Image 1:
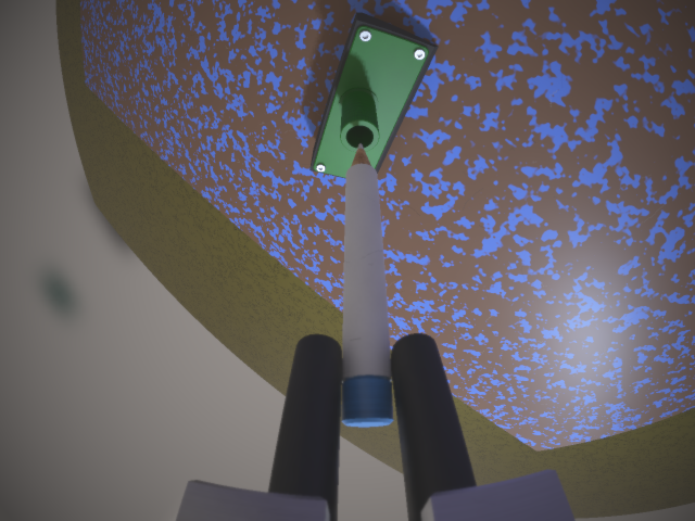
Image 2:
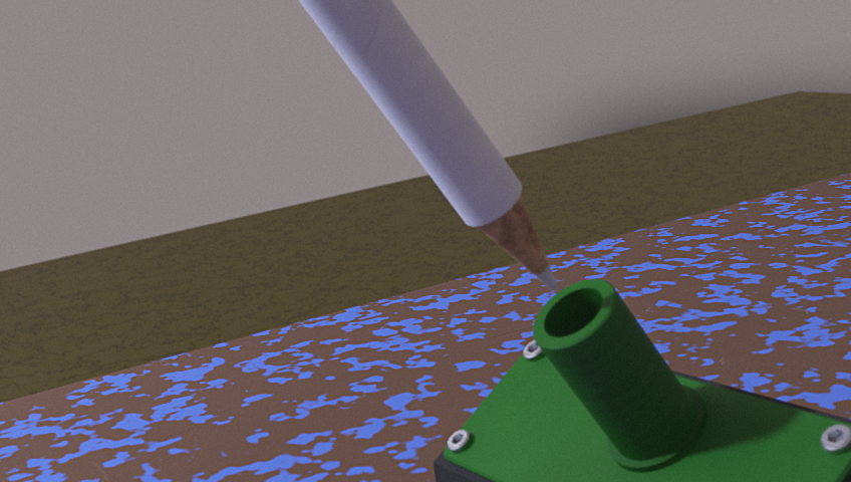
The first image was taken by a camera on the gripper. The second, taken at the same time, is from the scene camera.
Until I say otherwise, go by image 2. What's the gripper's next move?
It's lined up and straight, so push it straight in.
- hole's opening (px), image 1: (359, 137)
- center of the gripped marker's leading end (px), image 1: (360, 144)
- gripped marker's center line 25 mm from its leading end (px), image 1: (361, 174)
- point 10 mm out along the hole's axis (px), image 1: (360, 147)
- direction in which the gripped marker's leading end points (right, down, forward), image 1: [0.00, -0.80, 0.60]
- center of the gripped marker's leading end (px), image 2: (555, 288)
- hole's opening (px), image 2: (572, 312)
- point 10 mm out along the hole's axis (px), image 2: (550, 281)
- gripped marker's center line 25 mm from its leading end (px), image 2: (495, 206)
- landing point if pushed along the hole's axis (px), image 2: (572, 312)
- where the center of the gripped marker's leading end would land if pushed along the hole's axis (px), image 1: (360, 137)
